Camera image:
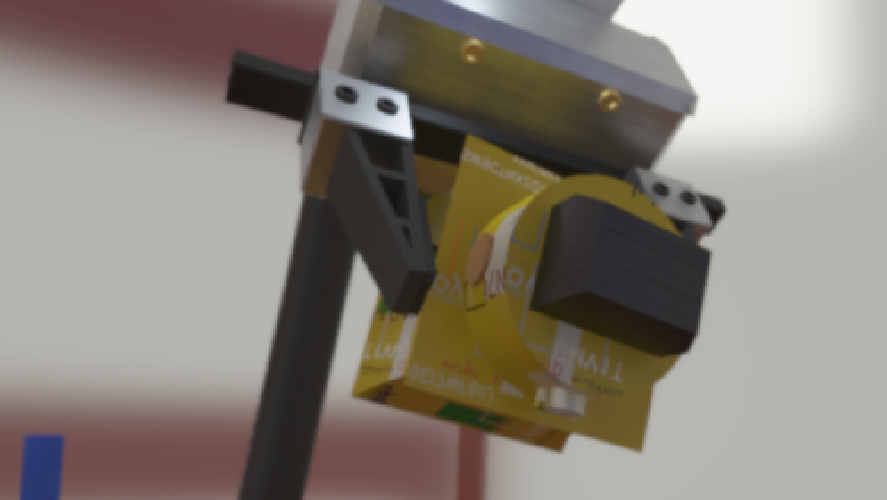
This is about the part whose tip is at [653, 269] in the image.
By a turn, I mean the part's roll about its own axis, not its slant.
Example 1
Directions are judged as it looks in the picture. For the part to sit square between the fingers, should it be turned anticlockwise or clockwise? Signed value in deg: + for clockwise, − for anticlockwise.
-8
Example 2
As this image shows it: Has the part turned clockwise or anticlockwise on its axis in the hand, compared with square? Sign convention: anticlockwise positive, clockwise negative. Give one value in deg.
-8
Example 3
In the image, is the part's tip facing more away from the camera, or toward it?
Toward
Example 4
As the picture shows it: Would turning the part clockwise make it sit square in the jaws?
No
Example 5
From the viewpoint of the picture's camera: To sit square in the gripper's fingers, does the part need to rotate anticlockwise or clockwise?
Anticlockwise
